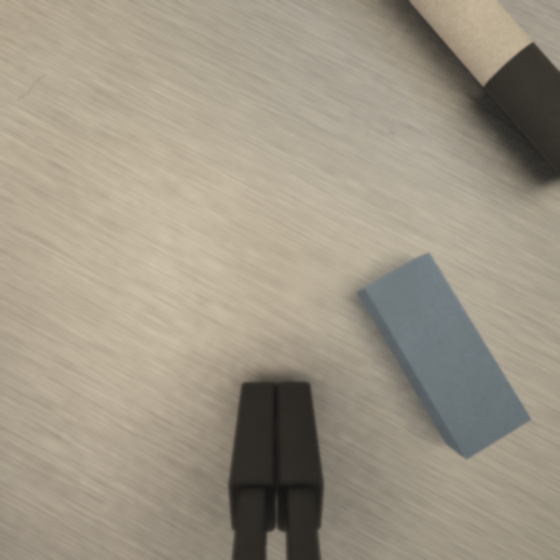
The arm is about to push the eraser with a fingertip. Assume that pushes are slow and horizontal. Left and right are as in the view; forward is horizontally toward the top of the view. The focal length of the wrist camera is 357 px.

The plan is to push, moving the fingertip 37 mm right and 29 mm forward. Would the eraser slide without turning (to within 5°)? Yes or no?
No
